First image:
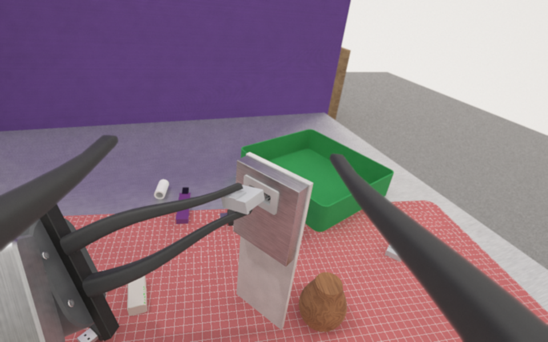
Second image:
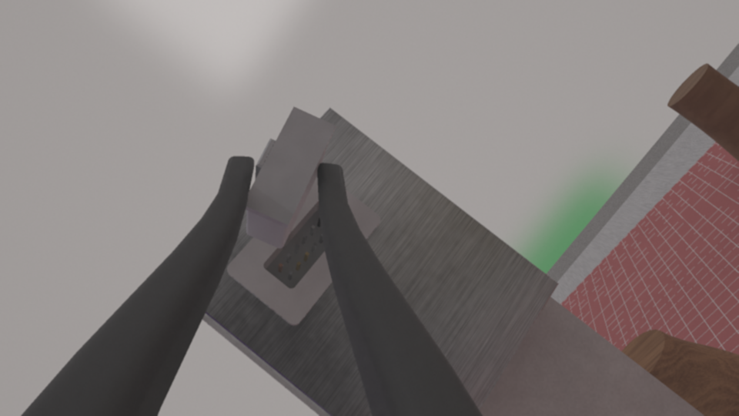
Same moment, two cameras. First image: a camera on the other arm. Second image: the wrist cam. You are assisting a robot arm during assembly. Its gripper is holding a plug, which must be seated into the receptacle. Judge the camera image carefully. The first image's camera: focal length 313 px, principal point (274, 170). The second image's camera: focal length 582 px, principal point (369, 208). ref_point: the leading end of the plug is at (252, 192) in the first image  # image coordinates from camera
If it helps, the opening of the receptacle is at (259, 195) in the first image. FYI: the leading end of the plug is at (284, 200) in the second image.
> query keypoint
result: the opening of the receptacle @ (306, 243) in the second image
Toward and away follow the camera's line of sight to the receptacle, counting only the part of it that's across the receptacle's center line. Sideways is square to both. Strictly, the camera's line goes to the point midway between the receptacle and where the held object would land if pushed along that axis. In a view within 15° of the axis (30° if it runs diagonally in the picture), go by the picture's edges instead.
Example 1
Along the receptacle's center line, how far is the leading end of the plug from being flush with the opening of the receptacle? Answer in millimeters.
10 mm
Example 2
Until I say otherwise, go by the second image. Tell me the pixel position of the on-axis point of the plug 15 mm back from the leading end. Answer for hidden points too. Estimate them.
(289, 174)
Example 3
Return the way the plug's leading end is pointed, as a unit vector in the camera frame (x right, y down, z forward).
[-0.20, 0.33, 0.92]
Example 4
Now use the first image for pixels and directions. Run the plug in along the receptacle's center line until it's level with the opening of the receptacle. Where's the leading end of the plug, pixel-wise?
(262, 186)
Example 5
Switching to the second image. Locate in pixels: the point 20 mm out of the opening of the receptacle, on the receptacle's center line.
(312, 217)
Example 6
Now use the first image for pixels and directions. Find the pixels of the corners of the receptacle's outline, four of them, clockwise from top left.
(249, 184), (270, 196), (269, 206), (248, 193)
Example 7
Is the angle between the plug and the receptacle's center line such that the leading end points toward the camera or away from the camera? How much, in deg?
Away, 1°
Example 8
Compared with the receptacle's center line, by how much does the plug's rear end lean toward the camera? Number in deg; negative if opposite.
1
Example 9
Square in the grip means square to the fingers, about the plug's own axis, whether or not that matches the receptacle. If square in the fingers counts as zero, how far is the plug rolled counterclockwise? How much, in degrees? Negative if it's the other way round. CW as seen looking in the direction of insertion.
-21
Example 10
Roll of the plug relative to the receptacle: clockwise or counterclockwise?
Counterclockwise
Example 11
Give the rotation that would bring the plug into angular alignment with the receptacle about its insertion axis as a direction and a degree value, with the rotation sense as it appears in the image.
clockwise 15 deg
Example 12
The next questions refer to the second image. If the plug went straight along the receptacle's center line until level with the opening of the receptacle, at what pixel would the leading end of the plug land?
(282, 214)
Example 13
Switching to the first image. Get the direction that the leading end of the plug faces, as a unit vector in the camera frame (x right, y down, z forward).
[0.59, -0.38, 0.71]
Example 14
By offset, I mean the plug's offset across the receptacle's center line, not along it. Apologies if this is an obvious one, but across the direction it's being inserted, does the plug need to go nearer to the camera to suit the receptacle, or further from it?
further
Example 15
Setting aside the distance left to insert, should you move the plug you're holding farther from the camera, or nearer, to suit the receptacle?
Farther
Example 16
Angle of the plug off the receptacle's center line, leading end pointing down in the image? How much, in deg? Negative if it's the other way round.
-2
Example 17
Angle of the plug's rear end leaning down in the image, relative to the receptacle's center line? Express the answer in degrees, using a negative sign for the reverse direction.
2
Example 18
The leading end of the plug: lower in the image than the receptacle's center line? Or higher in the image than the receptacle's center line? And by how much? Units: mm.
Higher, 4 mm
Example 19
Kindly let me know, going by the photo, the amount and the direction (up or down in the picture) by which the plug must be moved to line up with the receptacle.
Down, 4 mm
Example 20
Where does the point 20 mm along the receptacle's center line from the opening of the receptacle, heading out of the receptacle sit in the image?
(241, 206)
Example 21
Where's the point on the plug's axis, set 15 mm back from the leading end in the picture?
(238, 201)
